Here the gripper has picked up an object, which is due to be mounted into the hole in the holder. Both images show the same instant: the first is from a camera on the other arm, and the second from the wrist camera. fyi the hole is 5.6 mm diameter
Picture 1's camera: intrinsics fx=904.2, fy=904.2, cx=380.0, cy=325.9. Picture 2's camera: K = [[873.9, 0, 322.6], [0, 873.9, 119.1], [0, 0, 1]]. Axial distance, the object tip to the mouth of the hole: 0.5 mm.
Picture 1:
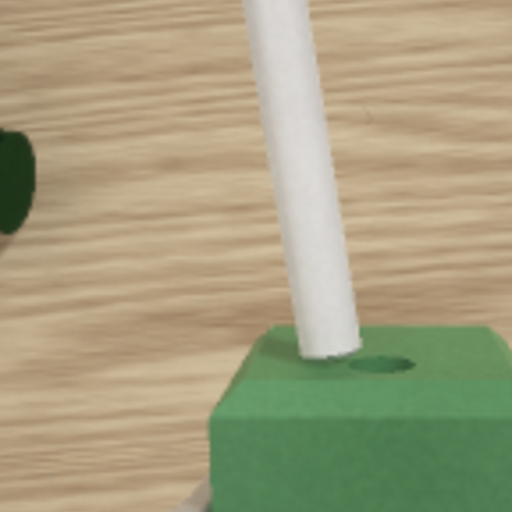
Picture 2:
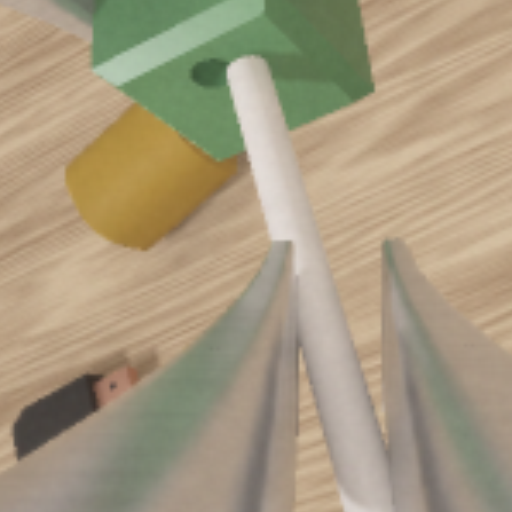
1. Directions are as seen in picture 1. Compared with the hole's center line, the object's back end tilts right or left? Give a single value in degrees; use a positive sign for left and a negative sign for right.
9
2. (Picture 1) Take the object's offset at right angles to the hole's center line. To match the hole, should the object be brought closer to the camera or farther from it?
Closer
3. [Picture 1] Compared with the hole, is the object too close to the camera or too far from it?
Too far
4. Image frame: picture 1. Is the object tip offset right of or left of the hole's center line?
left
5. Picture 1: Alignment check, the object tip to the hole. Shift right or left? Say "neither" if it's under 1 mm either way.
right
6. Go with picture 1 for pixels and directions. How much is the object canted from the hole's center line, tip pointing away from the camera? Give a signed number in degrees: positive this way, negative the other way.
-4
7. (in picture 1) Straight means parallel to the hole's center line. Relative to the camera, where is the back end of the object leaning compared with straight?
Away from the camera
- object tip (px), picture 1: [332, 355]
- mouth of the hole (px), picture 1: [381, 364]
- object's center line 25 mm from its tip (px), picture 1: [282, 48]
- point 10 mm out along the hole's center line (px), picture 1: [381, 243]
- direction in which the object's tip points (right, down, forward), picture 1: [0.15, 0.98, 0.15]
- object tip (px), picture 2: [246, 67]
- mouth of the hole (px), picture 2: [213, 73]
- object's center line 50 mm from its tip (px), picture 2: [370, 494]
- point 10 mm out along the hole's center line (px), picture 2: [216, 142]
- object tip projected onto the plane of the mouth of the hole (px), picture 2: [246, 64]
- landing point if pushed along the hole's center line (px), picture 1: [332, 361]
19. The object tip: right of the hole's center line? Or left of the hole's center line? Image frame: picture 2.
right
